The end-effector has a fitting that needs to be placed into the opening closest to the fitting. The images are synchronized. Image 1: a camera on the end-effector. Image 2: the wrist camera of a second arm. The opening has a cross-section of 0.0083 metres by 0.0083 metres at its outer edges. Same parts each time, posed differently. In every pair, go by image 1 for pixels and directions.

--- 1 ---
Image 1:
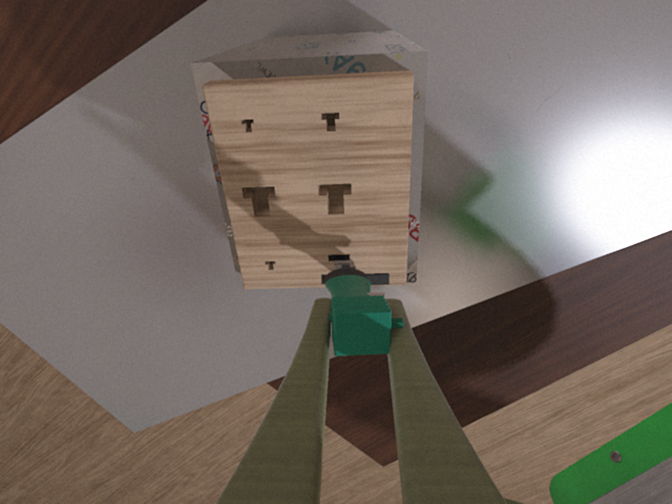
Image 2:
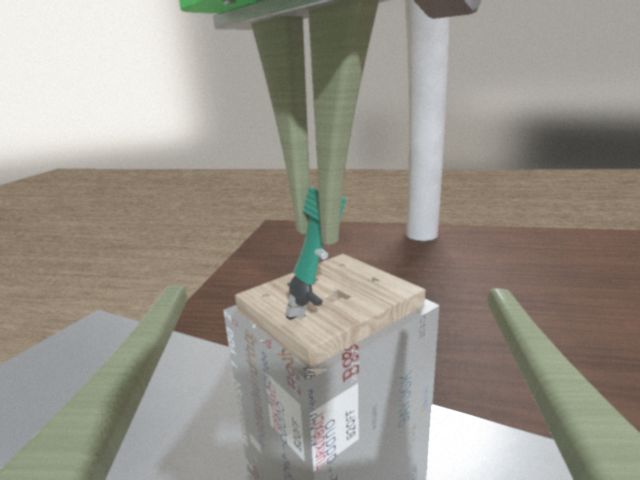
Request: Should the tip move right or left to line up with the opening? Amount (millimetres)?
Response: 1.7 mm left

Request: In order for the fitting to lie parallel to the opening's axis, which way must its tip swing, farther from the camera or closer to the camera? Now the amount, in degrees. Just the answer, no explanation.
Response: 19° closer

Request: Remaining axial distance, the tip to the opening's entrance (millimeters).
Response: 1.8 mm

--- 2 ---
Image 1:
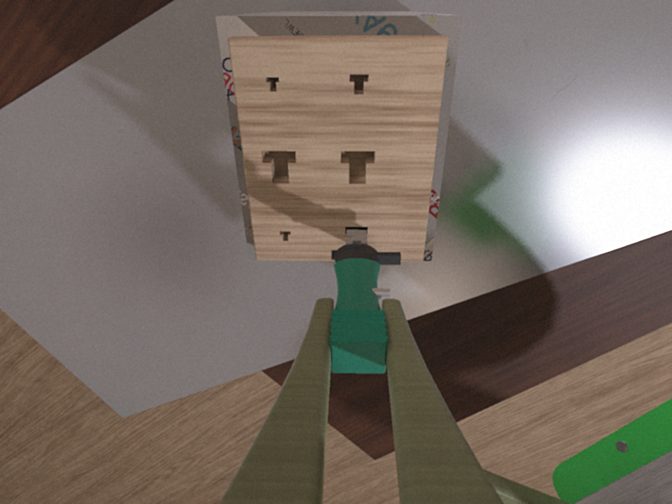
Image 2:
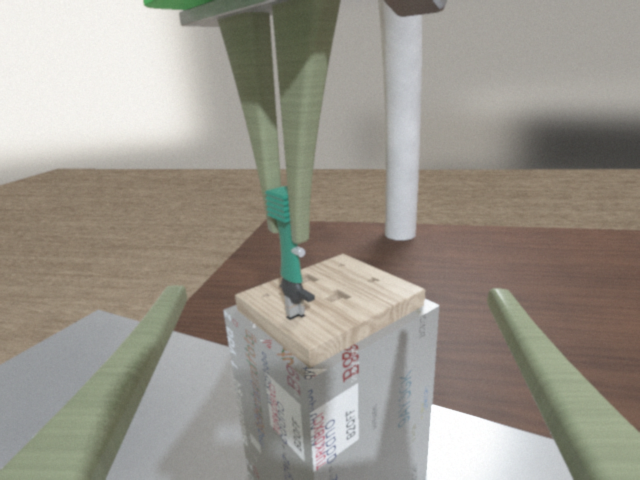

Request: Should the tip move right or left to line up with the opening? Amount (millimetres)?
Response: 0.0 mm

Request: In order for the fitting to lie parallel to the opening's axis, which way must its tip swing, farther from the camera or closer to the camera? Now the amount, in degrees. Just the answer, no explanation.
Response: 0°

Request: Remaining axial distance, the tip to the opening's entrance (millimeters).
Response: 1.2 mm

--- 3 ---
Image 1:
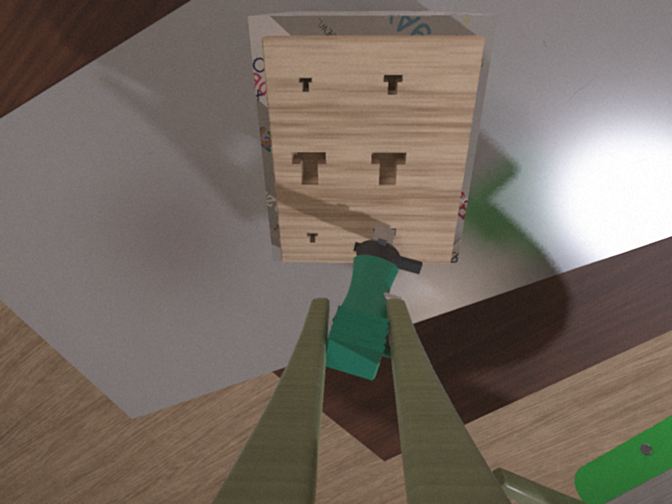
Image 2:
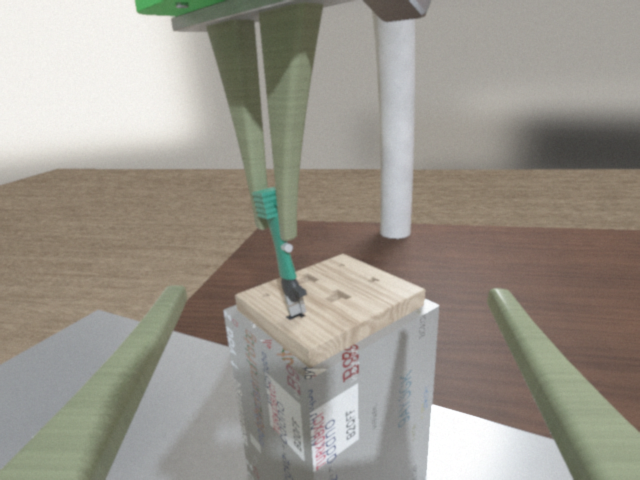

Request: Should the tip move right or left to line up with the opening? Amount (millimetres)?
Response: 0.1 mm right

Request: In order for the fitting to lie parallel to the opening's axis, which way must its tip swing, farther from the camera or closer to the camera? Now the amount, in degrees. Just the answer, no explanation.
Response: 1° farther

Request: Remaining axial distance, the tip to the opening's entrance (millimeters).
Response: 0.7 mm
